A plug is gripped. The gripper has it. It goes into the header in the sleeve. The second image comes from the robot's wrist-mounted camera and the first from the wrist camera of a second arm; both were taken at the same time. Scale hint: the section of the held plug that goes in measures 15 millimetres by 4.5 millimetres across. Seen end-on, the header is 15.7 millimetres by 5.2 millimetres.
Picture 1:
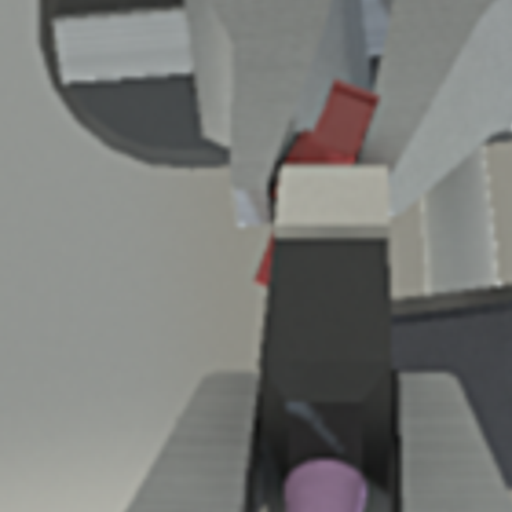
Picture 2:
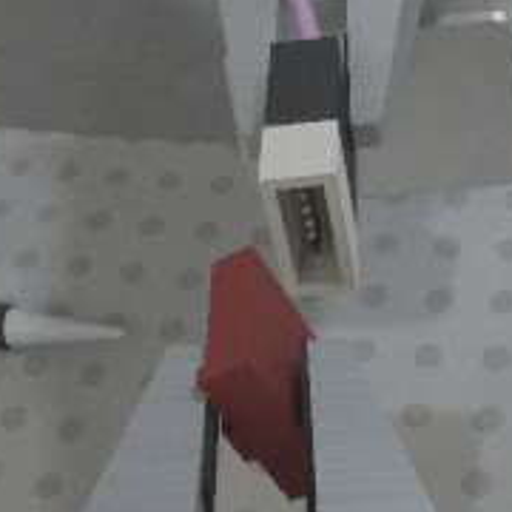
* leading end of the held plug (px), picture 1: [302, 221]
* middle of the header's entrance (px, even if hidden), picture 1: [335, 265]
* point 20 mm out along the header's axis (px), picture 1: [340, 148]
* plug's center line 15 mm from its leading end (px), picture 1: [324, 172]
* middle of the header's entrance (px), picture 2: [310, 238]
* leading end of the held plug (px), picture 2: [269, 305]
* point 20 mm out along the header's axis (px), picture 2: [303, 381]
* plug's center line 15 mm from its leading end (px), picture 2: [270, 401]
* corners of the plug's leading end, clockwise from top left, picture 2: [212, 260], [252, 242], [324, 346], [285, 363]
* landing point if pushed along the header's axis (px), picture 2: [276, 219]
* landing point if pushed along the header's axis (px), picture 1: [296, 300]

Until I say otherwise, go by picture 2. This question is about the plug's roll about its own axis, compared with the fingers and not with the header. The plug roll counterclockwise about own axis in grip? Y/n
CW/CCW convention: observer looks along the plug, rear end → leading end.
yes

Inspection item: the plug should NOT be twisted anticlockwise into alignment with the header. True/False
True

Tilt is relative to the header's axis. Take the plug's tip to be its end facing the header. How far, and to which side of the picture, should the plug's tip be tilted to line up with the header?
3° to the right

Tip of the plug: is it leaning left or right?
Left.

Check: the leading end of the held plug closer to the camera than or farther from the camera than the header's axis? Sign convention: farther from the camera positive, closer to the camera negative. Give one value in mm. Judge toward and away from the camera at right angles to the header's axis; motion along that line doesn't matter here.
-3

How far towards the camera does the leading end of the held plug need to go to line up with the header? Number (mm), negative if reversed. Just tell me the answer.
-3

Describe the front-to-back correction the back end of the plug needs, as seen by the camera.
Leaning away from the camera

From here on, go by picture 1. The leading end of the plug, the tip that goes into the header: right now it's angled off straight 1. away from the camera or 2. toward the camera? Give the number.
2

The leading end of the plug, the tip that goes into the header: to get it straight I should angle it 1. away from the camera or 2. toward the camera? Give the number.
1
